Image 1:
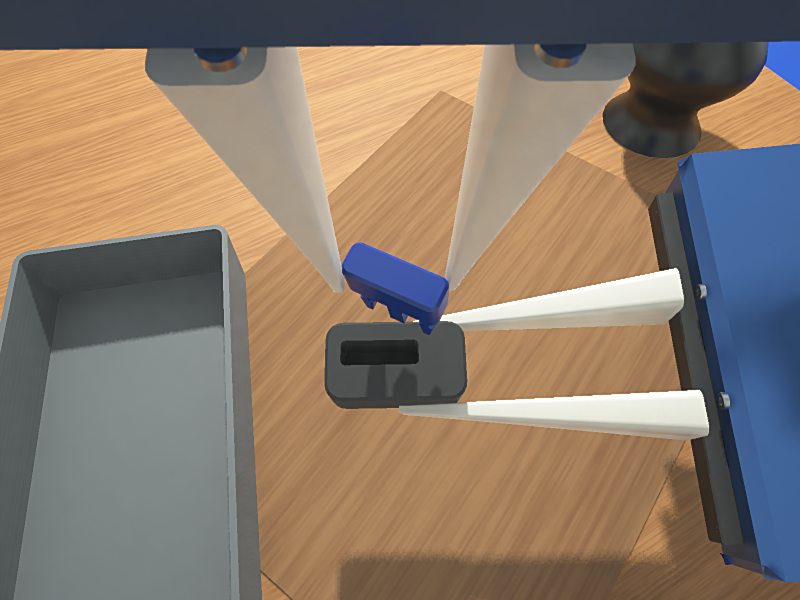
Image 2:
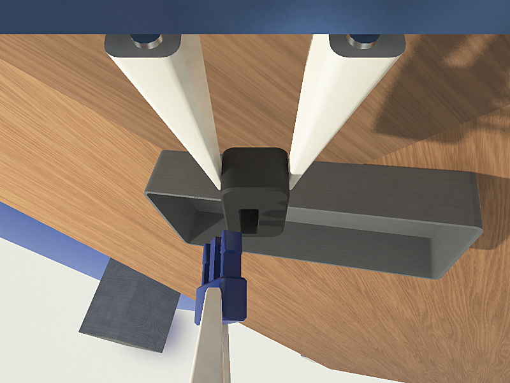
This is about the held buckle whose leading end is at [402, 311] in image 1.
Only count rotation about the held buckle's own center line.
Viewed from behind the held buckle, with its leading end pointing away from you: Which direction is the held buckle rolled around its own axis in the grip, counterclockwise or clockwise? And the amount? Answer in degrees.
27 degrees clockwise
